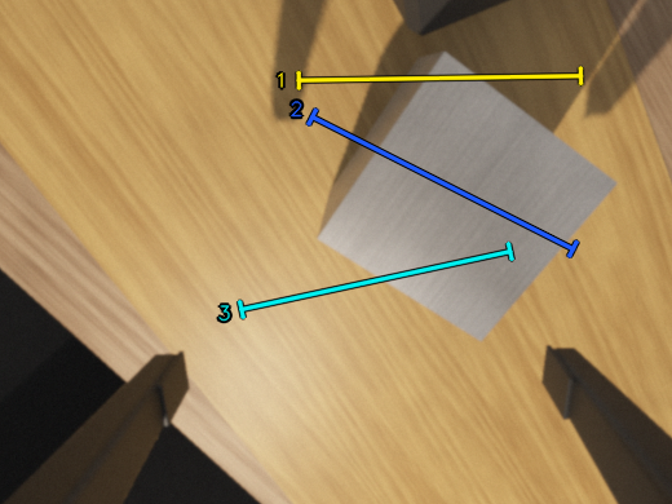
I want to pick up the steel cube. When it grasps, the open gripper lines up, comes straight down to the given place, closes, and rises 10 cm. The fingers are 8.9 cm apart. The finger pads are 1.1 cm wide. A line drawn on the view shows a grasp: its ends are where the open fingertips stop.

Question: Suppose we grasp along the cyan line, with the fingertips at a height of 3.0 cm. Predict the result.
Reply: A finger hits the steel cube on the way in.
